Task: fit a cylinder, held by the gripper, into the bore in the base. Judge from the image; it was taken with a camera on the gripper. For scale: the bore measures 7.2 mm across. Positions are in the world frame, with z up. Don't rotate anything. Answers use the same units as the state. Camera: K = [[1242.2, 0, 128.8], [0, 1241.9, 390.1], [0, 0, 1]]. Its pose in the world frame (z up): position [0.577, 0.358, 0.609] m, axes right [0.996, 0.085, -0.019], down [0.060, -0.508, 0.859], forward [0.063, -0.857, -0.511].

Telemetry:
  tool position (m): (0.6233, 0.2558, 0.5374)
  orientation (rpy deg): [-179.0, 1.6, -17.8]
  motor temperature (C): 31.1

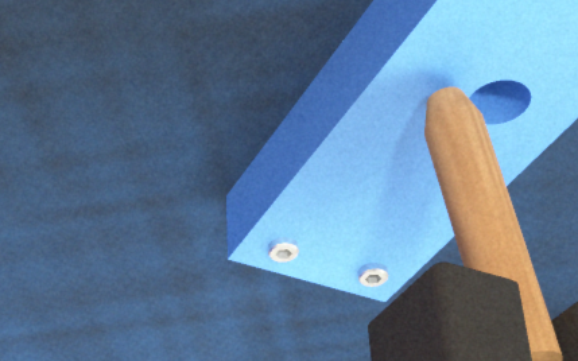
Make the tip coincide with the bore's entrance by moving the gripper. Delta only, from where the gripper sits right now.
(0.0069, -0.0016, -0.0017)
